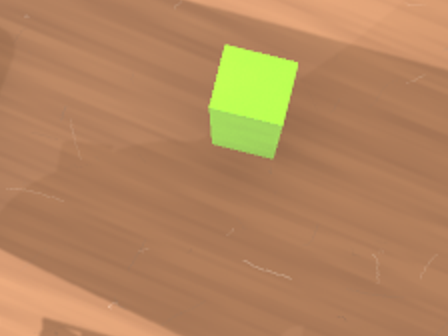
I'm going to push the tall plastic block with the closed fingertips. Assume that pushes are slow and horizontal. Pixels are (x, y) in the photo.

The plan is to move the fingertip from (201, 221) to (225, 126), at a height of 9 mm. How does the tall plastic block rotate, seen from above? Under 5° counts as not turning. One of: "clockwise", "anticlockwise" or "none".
clockwise
